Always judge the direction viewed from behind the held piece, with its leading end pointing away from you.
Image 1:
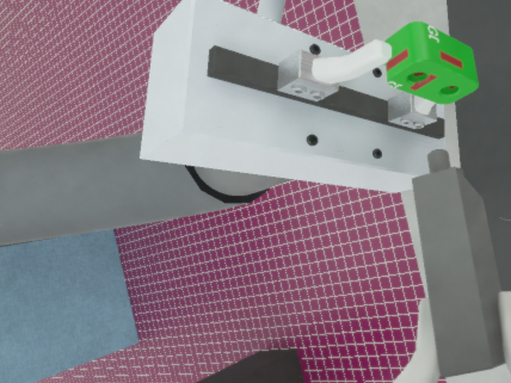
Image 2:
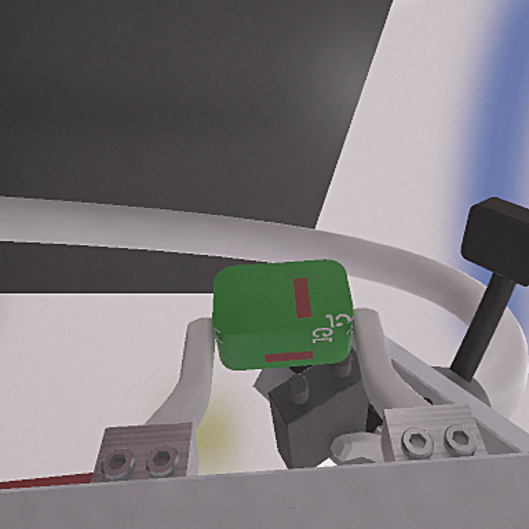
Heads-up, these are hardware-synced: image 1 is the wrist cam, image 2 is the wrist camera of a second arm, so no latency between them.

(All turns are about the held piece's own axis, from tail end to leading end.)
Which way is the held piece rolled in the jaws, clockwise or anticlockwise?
Anticlockwise
